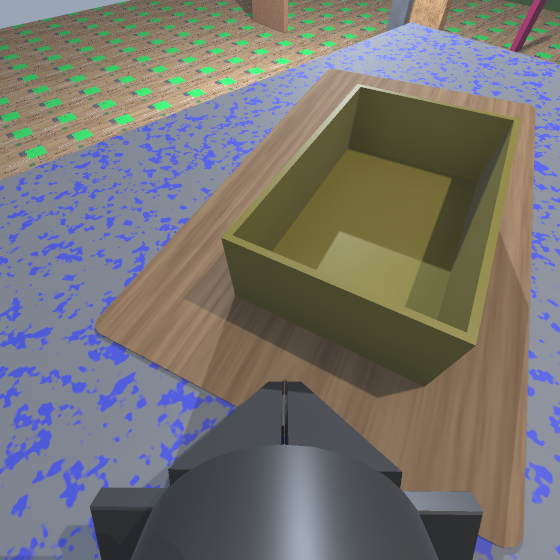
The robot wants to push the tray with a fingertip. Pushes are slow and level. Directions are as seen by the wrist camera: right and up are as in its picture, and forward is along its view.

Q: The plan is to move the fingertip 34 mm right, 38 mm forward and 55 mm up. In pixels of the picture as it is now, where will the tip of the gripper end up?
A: (342, 270)

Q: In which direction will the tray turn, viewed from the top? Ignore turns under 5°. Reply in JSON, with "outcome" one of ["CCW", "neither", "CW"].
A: {"outcome": "neither"}
